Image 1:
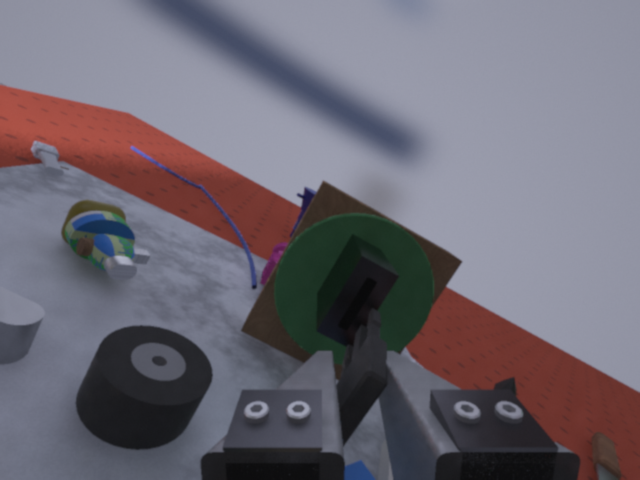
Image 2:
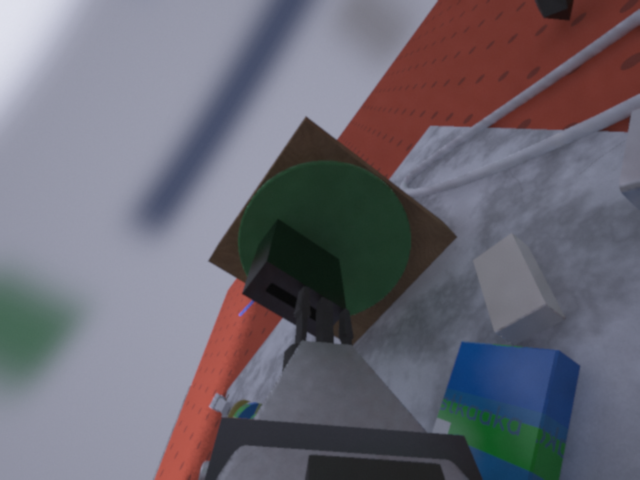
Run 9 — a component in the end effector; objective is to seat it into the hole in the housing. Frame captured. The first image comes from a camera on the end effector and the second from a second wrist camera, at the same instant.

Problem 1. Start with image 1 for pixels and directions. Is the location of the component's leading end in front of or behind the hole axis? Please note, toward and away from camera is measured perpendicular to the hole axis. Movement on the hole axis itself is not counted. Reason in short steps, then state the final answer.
Image 1: tip at (362, 331), hole at (357, 304)
Image 2: tip at (324, 301), hole at (294, 302)
Let g be the gap along the axis, d the offset away from image 1's camera, and s the offset to the right in image 1
s ≈ -0.4 mm
In image 1 it looks 11.5 mm out along the axis: 0.39 g + 0.92 d = 11.5
In image 2 it looks -1.2 mm out along the axis: 0.56 g - 0.19 d - 0.81 s = -1.2
Solving: g = 1.3 mm, d = 11.9 mm
So: Behind

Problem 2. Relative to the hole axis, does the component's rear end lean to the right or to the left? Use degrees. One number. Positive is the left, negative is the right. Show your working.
Tip at (362, 331)
50 mm back along its center line: (353, 407)
If it were straight, that would be at (382, 409)
The difference has a component of 27.6 px to the left
At about 3.4 px/mm, that's 27.6 / 3.4 = 8.1 mm
Its rear end leans asin(8.1 / 50) = 9° that way, so its tip points to the right
So: 9

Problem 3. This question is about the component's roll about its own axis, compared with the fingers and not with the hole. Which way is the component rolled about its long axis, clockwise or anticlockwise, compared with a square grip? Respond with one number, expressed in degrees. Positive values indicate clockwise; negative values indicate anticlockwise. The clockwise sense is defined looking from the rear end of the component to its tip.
29

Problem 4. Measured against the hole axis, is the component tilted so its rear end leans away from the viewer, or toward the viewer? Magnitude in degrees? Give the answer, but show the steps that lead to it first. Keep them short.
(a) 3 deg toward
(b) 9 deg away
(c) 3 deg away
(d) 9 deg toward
Tip at (362, 331)
50 mm back along its center line: (353, 407)
If it were straight, that would be at (382, 409)
The difference has a component of 6.6 px toward the viewer
At about 2.98 px/mm, that's 6.6 / 2.98 = 2.2 mm
Its rear end leans asin(2.2 / 50) = 3° that way, so its tip points away from the viewer
So: a

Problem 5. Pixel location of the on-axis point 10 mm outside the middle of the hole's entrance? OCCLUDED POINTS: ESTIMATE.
(359, 314)

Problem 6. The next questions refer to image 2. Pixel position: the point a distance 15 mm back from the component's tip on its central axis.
(324, 330)

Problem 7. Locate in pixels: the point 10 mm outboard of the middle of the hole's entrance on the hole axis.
(293, 317)

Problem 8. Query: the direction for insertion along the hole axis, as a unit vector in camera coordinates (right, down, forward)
[-0.01, -0.40, 0.91]

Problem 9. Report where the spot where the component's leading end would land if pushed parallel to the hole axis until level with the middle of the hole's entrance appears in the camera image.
(324, 300)

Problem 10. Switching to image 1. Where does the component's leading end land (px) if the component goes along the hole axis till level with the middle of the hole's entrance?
(362, 329)

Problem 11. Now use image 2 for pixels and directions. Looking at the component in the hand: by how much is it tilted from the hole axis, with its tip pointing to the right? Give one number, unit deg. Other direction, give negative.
1

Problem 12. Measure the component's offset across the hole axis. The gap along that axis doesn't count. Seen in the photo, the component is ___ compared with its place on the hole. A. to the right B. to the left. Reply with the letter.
A

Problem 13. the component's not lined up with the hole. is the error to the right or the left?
to the right
